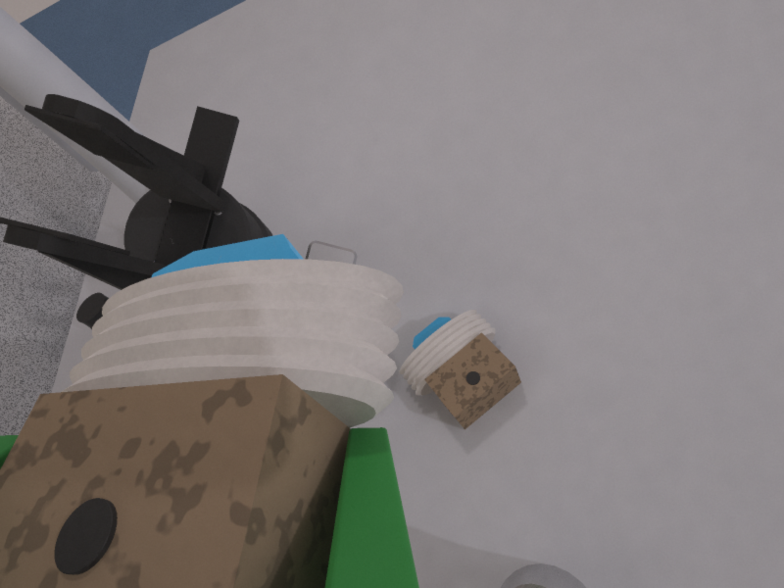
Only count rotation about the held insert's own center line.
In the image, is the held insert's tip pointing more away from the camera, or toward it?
away

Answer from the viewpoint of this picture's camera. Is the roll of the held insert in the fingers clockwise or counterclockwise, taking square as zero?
counterclockwise
